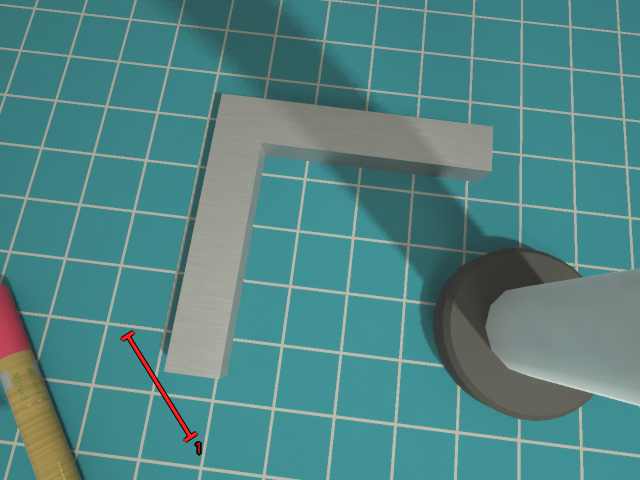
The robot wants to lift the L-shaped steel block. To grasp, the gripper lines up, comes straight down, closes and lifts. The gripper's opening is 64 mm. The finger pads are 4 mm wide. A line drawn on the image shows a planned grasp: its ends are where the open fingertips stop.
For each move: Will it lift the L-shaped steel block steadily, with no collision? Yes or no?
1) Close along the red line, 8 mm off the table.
No
